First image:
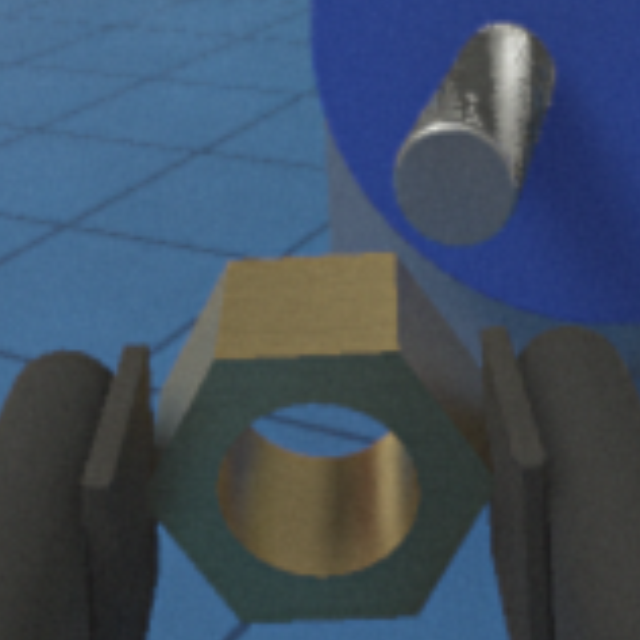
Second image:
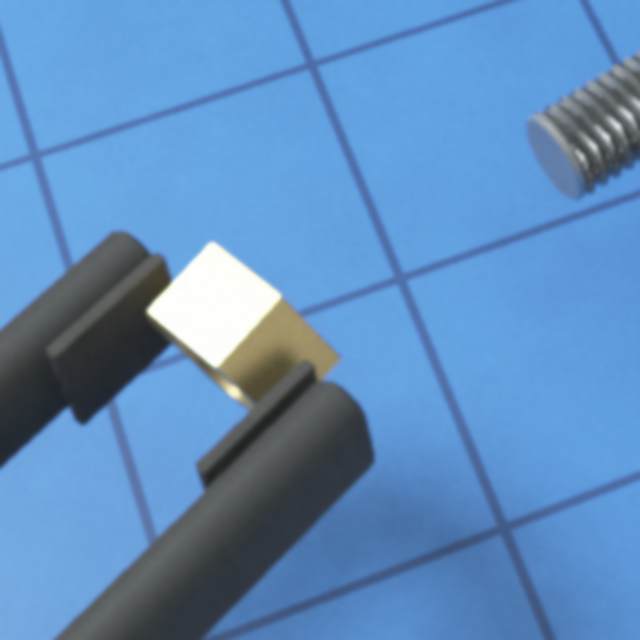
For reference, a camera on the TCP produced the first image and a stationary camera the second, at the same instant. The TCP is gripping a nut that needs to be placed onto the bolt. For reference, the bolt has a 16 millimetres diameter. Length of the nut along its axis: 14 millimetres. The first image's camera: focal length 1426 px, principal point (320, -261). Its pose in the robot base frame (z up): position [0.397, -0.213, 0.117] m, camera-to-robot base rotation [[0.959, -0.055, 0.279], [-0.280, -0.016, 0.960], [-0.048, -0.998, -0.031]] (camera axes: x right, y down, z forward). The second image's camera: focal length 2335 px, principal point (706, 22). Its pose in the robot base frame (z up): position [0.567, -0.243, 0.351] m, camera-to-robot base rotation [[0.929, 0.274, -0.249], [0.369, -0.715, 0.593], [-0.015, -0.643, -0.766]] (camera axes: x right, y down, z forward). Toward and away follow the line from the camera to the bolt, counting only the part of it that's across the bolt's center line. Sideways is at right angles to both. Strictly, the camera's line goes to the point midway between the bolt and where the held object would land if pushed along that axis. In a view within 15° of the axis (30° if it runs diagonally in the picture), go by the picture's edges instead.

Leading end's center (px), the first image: (322, 379)
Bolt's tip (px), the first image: (453, 186)
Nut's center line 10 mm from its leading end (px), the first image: (319, 459)
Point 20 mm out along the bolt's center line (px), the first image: (424, 249)
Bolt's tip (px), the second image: (552, 159)
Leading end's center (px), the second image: (275, 304)
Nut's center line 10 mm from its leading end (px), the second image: (229, 354)
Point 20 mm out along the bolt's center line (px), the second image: (446, 224)
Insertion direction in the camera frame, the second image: [0.79, -0.47, 0.38]
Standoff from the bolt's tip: 0.0481 m
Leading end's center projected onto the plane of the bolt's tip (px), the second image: (536, 146)
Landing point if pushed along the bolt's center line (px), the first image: (419, 194)
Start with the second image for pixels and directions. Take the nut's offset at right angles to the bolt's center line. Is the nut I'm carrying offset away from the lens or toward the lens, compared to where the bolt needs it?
It's offset away from the lens.
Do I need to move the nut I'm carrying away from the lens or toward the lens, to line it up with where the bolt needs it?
I need to move it toward the lens.
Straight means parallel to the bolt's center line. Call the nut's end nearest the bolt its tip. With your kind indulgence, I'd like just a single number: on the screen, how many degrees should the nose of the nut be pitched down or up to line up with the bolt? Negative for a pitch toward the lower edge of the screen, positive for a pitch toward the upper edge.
-16.6°
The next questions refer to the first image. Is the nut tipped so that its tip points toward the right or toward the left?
Its tip points toward the left.
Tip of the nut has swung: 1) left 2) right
1
